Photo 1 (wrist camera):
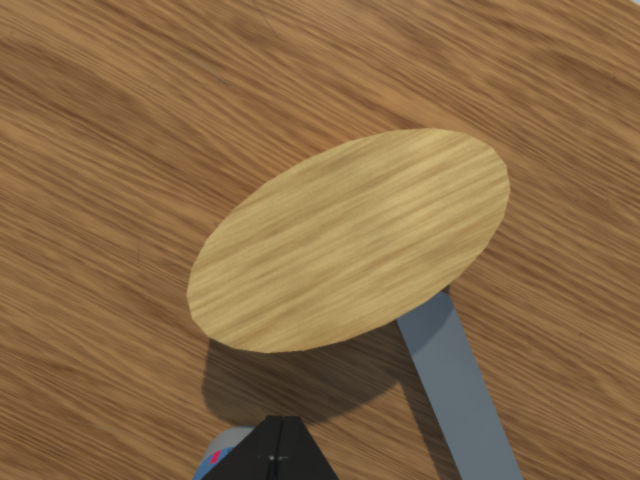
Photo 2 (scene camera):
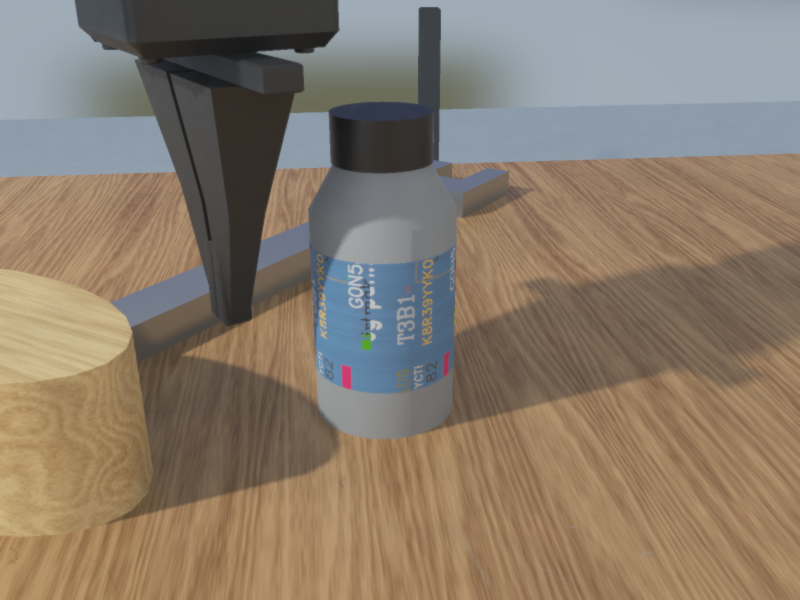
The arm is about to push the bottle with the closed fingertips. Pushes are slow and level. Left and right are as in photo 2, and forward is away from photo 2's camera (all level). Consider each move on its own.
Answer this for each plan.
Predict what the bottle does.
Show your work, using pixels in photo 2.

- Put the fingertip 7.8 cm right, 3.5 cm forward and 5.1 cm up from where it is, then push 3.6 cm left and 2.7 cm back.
Center of mass: (383, 283)
Path: (500, 110) to (377, 129)
The push is 8.4 cm up, and the edge of the base is 2.1 cm past the center of mass.
Tipping takes table friction over about 0.2, and most tables have more.
Answer: It starts to tip over.

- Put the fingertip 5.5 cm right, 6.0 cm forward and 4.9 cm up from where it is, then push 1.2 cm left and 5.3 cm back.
Center of mass: (383, 283)
Path: (419, 105) to (380, 139)
The push is 8.1 cm up, and the edge of the base is 2.1 cm past the center of mass.
Tipping takes table friction over about 0.3, and most tables have more.
Answer: It starts to tip over.

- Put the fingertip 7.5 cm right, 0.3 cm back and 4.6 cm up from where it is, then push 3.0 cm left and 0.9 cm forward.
Center of mass: (383, 283)
Path: (502, 157) to (388, 149)
The push is 7.9 cm up, and the edge of the base is 2.1 cm past the center of mass.
Tipping takes table friction over about 0.3, and most tables have more.
Answer: It starts to tip over.

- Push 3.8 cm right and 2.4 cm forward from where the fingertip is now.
Center of mass: (383, 283)
Path: (231, 316) to (368, 284)
The push is 3.2 cm up, and the edge of the base is 2.1 cm past the center of mass.
Tipping takes table friction over about 0.7, and most tables have less.
Answer: It slides along, and stays upright.
